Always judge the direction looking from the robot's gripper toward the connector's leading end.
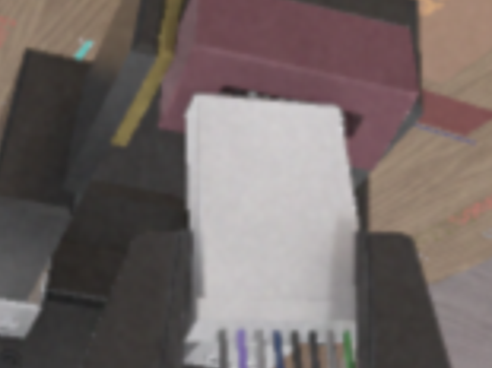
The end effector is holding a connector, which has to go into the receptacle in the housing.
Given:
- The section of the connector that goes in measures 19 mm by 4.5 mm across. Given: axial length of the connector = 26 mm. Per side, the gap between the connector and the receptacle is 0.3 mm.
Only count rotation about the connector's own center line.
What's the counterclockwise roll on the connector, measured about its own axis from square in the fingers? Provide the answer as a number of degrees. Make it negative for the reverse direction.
-20
